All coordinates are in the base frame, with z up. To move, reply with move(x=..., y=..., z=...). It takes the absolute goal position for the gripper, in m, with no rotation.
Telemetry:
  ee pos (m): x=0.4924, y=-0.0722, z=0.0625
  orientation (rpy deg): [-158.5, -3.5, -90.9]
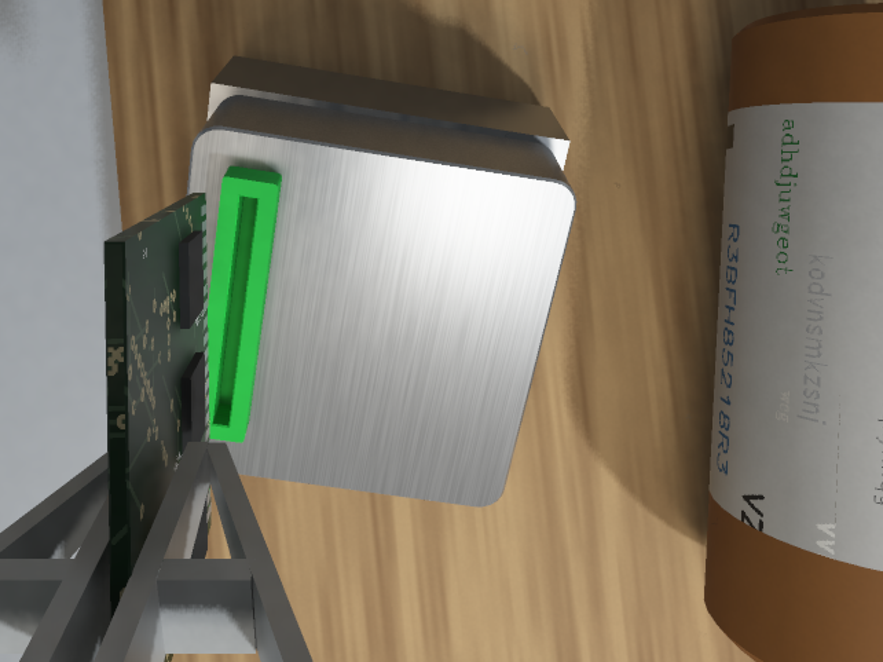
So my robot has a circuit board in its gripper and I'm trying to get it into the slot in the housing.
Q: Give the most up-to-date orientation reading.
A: [-158.5, -3.5, -90.9]
